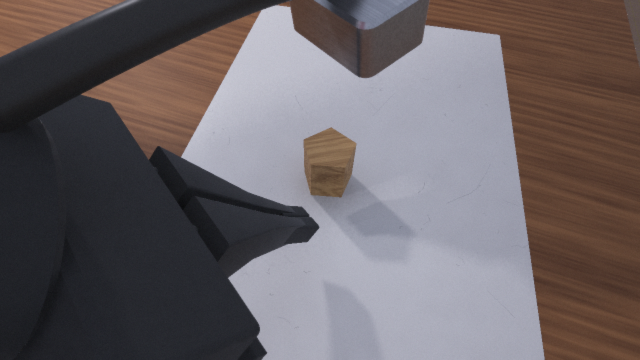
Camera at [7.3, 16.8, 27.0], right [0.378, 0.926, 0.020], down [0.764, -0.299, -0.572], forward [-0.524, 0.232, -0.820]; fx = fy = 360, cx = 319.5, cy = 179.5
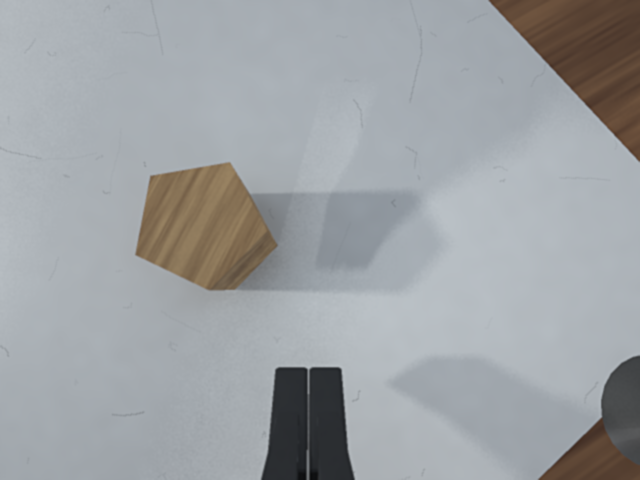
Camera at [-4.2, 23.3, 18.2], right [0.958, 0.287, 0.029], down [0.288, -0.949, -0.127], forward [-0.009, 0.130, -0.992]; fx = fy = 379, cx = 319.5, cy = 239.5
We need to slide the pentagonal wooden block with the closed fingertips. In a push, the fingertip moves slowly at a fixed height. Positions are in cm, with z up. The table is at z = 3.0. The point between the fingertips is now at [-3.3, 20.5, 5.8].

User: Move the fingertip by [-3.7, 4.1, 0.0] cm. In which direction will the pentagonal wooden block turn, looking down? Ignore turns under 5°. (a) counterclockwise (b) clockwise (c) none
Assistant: a
